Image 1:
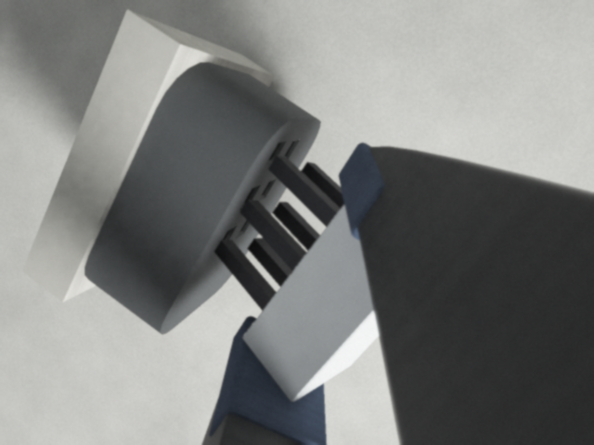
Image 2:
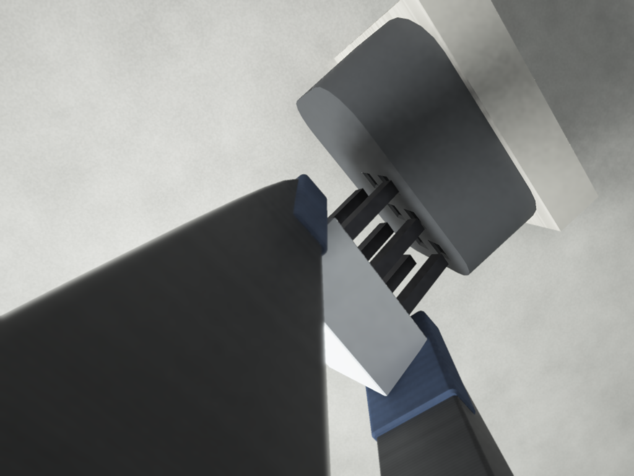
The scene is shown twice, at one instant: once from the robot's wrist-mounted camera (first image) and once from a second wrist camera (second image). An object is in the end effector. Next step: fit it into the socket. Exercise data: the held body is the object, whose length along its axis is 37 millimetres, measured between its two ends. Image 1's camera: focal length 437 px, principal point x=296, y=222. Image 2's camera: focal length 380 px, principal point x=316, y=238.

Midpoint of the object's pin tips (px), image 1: x=265, y=206
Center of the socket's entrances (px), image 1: x=259, y=193
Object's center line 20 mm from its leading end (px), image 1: x=320, y=266
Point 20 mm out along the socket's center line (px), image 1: x=326, y=239
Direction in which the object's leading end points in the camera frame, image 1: [-0.63, -0.66, 0.41]
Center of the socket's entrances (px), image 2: x=404, y=215
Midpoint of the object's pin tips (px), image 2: x=400, y=226
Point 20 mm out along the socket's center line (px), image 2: x=352, y=263
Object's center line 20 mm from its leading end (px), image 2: x=354, y=277
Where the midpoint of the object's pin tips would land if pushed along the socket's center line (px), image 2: x=411, y=216
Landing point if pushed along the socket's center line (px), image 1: x=252, y=197
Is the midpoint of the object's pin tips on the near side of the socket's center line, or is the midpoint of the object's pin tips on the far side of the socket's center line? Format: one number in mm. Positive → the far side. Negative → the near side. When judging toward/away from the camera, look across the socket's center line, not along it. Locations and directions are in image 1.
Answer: -4
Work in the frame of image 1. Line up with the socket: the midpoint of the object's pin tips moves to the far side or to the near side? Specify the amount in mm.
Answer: Far side, 4 mm
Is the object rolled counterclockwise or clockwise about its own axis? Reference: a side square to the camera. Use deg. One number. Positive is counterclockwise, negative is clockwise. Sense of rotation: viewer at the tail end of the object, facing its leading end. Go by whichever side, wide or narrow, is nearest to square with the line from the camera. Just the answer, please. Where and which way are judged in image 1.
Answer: +25.2
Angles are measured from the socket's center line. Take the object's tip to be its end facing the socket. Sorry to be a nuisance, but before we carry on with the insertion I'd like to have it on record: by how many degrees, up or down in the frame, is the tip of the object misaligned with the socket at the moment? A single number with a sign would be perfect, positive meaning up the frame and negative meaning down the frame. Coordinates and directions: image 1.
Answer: +10.6°
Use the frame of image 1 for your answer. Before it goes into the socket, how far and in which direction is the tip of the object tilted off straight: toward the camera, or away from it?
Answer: 18.6° away from the camera
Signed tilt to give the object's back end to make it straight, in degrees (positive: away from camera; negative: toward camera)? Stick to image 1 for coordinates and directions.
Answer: +18.6°
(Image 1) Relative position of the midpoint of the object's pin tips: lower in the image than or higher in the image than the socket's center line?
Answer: Lower
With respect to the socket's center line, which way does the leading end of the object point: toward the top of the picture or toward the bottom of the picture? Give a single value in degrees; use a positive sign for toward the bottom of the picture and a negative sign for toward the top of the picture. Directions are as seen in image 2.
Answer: -4.8
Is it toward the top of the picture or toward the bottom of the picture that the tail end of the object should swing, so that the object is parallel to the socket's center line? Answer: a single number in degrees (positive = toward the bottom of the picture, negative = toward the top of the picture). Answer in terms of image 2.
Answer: -4.8
